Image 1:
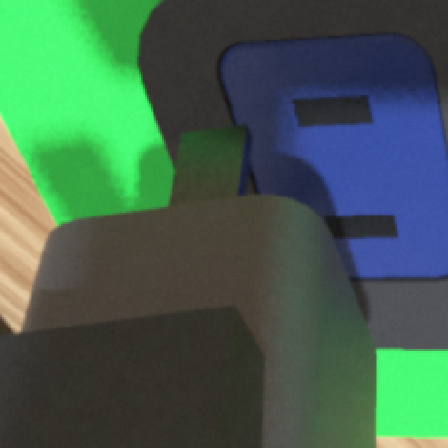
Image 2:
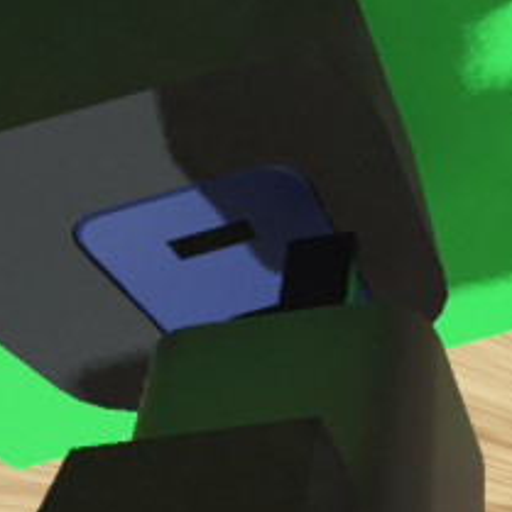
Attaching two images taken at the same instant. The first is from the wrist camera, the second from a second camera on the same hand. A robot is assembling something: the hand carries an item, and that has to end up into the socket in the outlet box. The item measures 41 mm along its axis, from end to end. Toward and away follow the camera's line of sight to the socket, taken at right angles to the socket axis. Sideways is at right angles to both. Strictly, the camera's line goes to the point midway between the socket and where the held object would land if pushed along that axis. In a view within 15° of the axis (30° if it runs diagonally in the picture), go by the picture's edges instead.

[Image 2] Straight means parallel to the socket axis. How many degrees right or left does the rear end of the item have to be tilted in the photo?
13° right.
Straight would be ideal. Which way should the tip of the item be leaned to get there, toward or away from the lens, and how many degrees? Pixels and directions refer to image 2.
Toward the lens, 11°
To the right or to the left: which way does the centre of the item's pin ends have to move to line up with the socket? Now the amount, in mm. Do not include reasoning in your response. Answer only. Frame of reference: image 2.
9.7 mm left
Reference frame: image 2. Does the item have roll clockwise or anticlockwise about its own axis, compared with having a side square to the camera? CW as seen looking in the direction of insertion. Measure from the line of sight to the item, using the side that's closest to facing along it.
Anticlockwise
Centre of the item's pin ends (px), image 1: [242, 184]
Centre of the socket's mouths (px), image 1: [347, 171]
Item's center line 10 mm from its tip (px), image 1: [232, 258]
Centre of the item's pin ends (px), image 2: [347, 291]
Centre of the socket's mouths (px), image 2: [242, 280]
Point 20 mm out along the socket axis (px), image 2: [274, 457]
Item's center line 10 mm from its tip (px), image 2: [339, 366]
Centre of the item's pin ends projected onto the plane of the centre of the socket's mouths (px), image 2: [340, 259]
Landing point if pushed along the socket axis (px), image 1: [255, 165]
